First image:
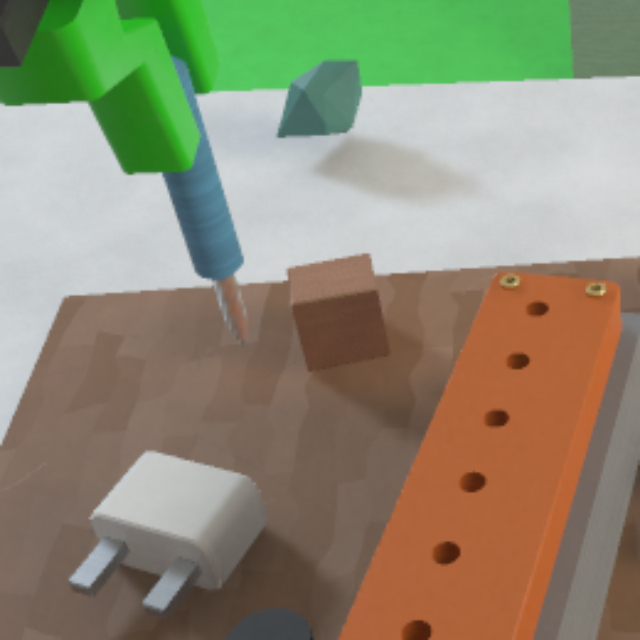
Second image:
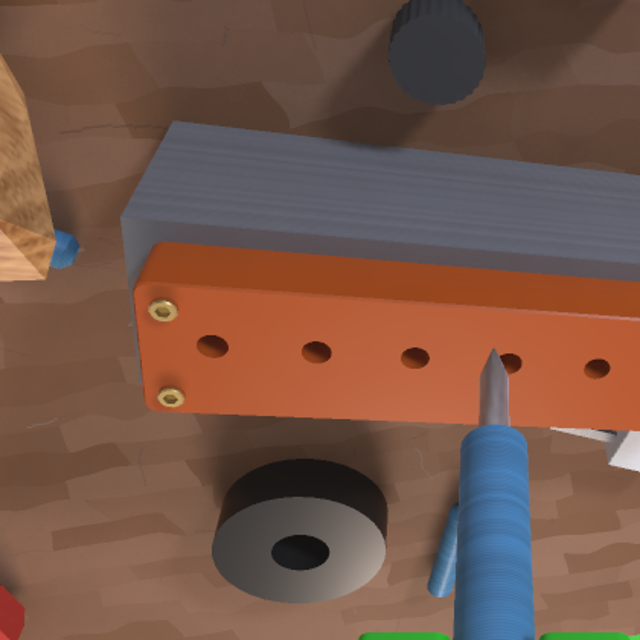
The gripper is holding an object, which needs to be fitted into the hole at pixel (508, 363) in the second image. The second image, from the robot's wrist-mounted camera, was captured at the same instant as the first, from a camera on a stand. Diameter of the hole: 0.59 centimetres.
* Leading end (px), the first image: (244, 345)
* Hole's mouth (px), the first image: (472, 482)
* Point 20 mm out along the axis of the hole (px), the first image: (462, 414)
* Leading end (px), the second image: (494, 350)
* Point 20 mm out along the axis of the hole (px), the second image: (514, 429)
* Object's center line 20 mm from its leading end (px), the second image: (494, 446)
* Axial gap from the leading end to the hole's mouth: 42 mm
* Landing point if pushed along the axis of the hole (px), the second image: (484, 208)
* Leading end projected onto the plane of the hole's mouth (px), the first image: (288, 494)
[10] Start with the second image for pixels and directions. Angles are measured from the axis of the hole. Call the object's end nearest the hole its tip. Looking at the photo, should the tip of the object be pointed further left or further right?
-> It should be pointed further left.
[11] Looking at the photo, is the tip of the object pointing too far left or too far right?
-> It's pointing too far right.
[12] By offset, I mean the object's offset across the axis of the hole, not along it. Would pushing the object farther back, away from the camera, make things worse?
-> No
